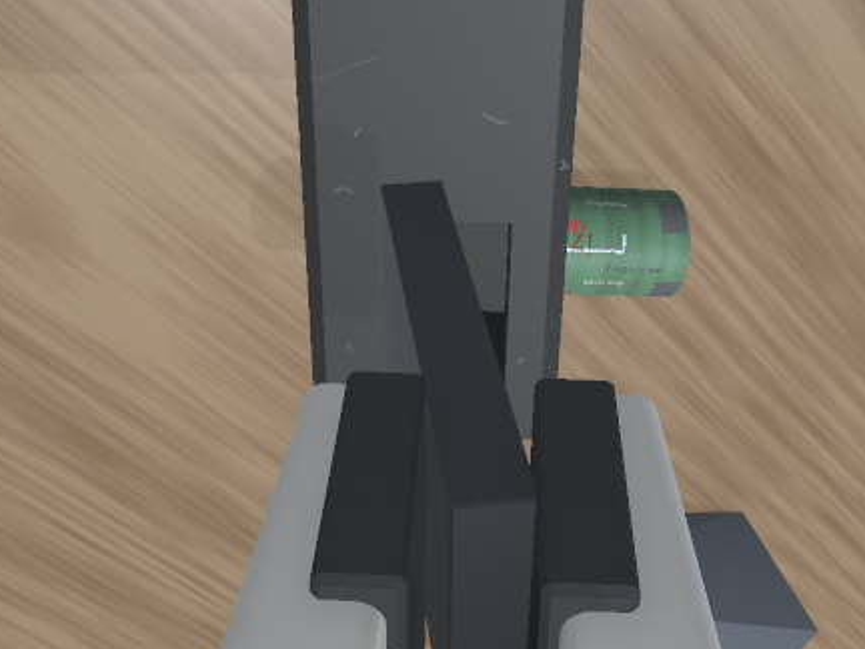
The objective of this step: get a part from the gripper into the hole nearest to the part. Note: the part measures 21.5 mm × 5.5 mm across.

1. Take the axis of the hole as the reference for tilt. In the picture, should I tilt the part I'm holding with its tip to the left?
No

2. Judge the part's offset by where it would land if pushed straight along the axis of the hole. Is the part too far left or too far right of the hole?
left

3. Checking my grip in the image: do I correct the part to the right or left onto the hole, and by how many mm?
Right, 6.6 mm

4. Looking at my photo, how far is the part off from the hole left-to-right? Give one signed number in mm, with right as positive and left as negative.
-6.6 mm

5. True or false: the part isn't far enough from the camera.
True

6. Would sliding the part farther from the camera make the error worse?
No
